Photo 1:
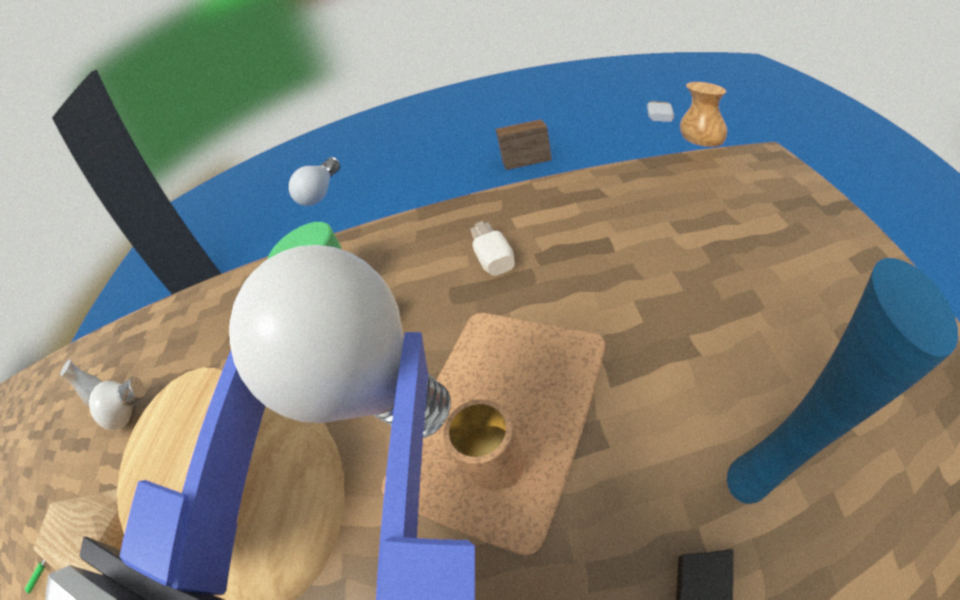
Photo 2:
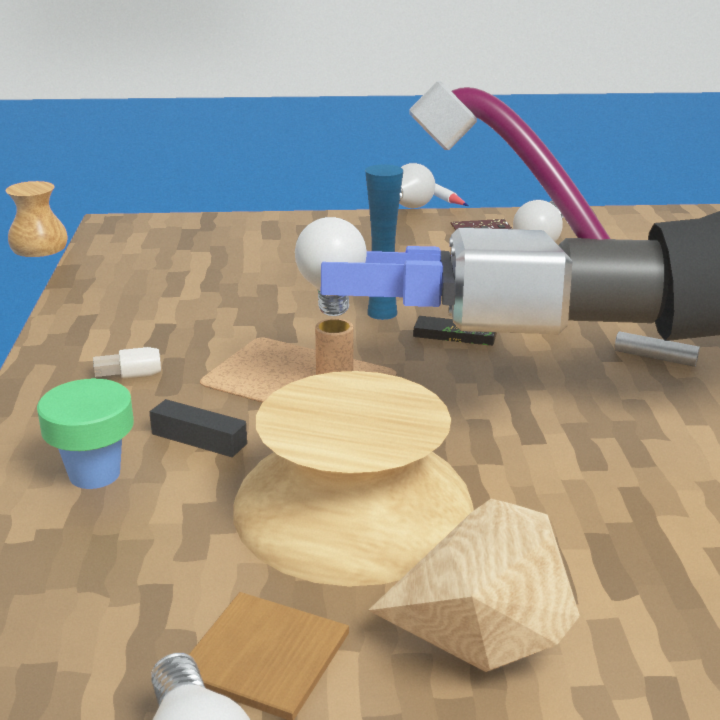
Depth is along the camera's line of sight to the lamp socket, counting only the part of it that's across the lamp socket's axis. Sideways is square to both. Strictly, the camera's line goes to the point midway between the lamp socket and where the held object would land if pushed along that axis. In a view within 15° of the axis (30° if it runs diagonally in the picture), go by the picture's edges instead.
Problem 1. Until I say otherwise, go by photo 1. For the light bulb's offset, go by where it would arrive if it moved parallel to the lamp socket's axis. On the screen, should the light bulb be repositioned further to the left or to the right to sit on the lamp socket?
It should be repositioned further to the right.
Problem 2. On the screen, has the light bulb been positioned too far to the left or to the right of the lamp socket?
It has been positioned too far to the left.
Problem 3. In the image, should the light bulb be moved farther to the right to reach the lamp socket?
Yes
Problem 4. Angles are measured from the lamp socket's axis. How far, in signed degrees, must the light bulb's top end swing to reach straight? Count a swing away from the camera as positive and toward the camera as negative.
-10.9°
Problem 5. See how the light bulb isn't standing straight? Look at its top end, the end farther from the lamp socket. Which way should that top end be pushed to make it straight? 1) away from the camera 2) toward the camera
2
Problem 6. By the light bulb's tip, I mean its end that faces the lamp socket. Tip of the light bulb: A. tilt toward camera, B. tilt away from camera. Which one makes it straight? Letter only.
B
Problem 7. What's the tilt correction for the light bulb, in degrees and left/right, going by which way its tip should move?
16.6° left
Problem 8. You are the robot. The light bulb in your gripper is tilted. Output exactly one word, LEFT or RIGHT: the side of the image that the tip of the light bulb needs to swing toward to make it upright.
LEFT
